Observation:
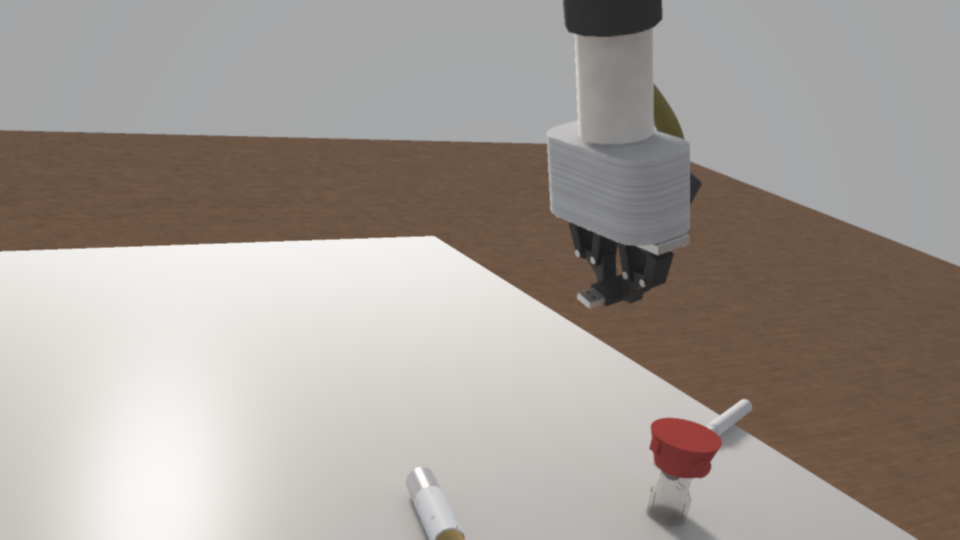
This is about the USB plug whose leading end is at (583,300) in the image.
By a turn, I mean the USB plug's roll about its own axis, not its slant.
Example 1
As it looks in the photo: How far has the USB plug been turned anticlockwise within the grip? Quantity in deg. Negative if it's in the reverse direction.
-14

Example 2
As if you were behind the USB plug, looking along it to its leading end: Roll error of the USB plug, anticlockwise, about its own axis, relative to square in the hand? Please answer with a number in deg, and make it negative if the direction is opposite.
14

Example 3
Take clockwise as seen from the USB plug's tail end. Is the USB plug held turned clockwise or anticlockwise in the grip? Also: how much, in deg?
14 deg anticlockwise

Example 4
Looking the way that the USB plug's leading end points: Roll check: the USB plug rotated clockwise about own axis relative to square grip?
no
